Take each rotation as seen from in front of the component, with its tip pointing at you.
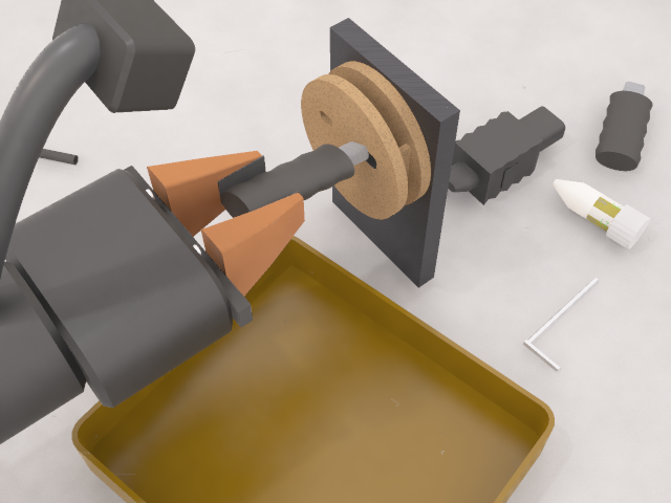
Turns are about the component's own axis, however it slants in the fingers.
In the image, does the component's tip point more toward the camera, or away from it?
away

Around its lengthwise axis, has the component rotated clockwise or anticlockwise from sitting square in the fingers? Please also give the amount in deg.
25° clockwise

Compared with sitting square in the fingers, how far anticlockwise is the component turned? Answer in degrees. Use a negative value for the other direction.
-25
